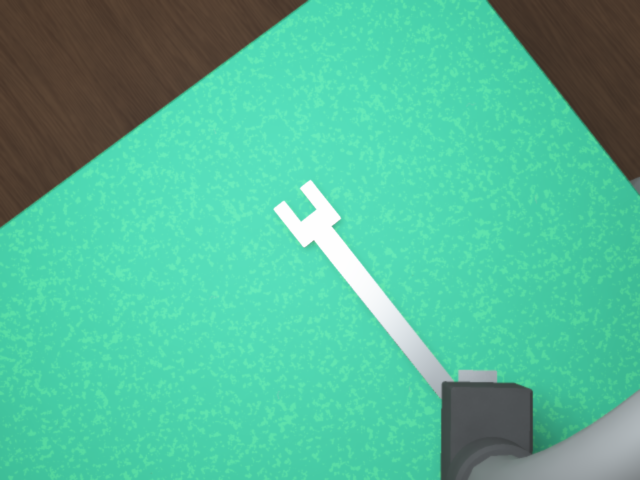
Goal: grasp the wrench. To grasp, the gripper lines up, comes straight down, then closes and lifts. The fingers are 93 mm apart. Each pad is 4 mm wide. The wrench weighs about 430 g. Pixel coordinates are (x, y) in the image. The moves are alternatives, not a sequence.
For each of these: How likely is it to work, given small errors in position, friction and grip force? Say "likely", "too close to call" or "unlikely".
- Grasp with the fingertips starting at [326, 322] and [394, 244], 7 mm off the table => likely
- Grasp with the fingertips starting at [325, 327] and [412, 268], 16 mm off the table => unlikely
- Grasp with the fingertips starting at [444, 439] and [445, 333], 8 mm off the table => unlikely
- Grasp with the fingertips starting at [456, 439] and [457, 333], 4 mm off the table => unlikely
